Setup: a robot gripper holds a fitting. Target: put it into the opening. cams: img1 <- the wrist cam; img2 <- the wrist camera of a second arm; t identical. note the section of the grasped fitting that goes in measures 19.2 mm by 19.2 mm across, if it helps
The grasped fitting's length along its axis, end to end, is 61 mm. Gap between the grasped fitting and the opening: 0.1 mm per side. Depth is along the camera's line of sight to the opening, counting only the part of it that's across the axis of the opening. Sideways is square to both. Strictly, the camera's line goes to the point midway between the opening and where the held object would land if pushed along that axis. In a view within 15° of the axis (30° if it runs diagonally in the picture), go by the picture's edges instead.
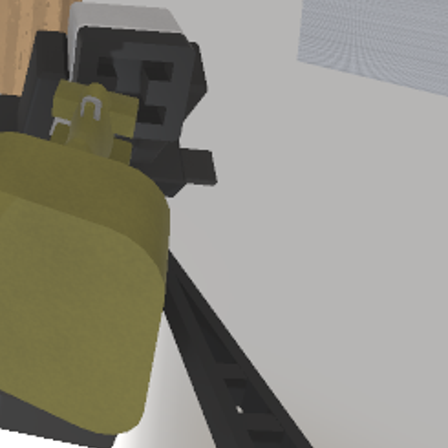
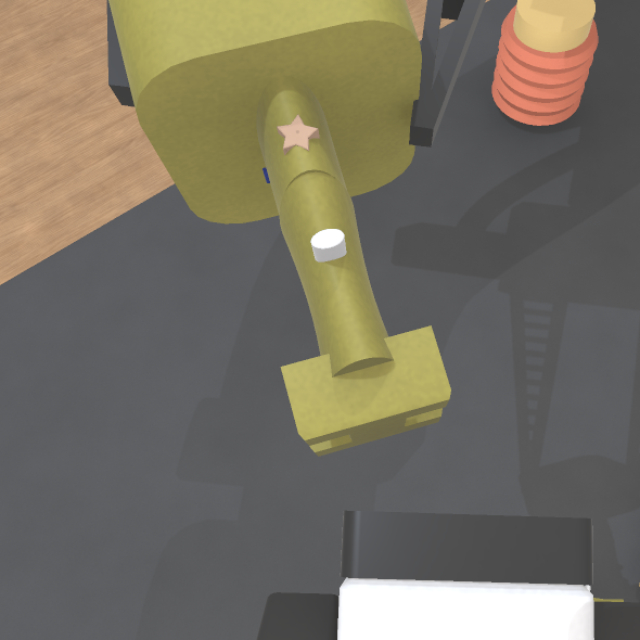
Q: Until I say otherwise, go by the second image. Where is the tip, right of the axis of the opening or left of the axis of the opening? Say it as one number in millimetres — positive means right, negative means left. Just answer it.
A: -10.9

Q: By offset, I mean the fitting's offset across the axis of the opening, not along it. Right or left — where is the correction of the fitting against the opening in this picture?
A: Right

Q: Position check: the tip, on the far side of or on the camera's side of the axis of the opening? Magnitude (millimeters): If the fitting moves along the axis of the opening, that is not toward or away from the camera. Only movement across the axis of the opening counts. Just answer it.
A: 3.0 mm to the camera's side

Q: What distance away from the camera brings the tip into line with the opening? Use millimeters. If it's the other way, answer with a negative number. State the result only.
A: +3.0

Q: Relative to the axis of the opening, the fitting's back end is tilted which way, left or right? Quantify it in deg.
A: 18.2 degrees left

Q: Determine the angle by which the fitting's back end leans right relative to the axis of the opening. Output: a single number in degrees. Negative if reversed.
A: -18.2

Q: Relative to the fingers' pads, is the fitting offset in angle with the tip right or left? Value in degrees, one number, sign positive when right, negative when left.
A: +23.5

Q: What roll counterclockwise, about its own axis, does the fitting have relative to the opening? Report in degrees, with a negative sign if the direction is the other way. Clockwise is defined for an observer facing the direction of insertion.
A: 0.0
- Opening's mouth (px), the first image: [131, 91]
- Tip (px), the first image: [95, 119]
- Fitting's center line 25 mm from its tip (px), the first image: [77, 180]
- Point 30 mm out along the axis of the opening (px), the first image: [161, 167]
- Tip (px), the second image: [378, 430]
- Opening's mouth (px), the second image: [457, 515]
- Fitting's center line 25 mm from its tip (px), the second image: [329, 259]
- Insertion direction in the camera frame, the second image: [-0.03, 0.98, -0.18]
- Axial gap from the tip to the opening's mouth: 10.9 mm
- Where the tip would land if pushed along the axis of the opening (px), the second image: [375, 512]
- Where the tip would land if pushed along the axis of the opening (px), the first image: [88, 95]

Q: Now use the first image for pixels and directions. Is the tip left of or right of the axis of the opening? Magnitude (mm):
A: 11.2 mm left

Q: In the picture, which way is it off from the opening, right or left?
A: left
